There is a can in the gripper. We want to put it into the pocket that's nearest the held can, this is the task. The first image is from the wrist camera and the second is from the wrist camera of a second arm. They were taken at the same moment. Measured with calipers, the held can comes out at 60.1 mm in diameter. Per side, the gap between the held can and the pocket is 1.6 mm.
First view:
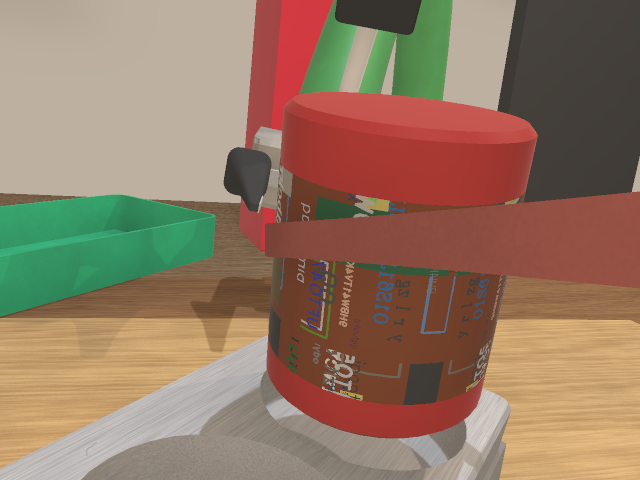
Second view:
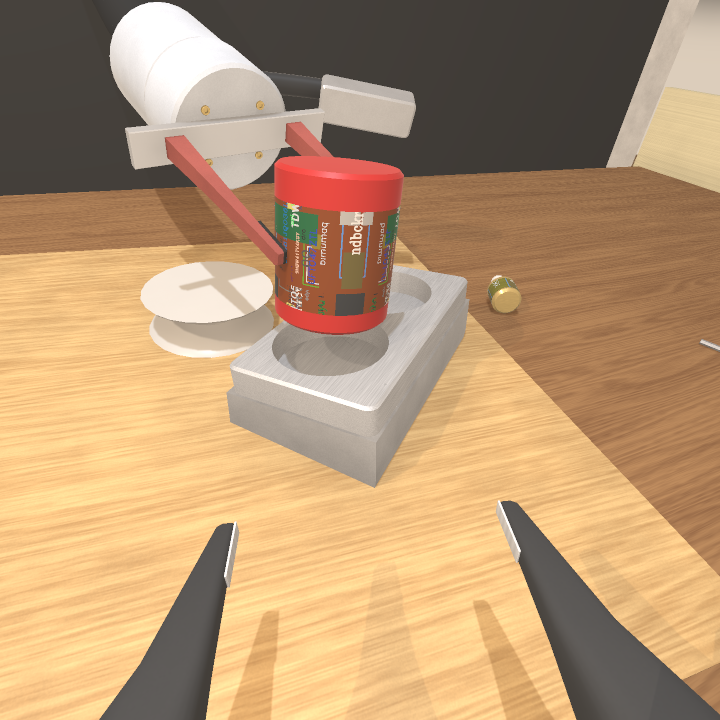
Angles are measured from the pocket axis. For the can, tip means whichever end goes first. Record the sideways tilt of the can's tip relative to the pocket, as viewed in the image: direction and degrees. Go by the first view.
Right, 5°

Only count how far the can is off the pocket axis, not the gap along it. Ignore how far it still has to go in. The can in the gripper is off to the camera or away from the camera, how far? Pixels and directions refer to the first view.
To the camera, 8.5 mm.

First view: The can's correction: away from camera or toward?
Away from the camera.

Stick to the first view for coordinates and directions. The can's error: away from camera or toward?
Toward the camera.

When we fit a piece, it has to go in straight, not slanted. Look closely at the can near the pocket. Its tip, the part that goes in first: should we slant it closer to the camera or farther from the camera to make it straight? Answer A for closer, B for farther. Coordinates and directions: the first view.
A
